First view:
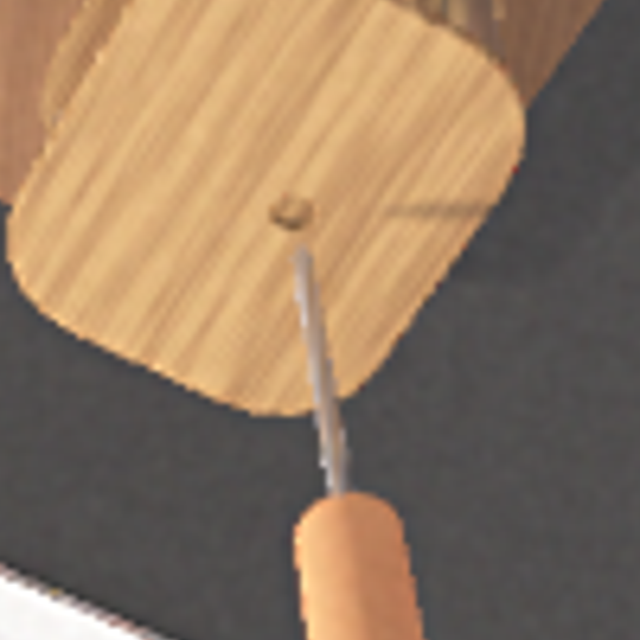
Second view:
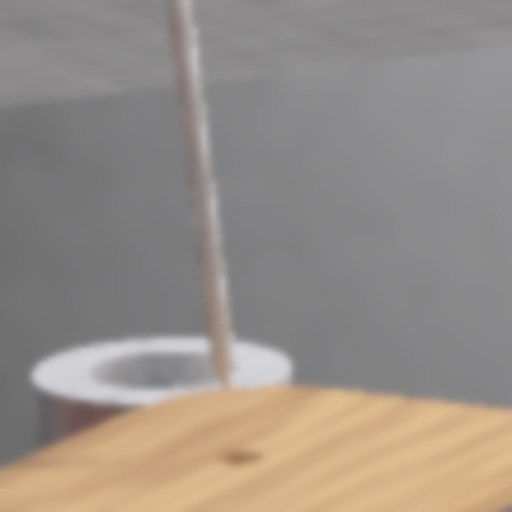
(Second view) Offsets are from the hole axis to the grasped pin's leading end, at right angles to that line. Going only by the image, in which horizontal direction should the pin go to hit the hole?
Rightward

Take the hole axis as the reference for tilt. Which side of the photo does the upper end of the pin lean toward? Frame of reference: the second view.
The left.
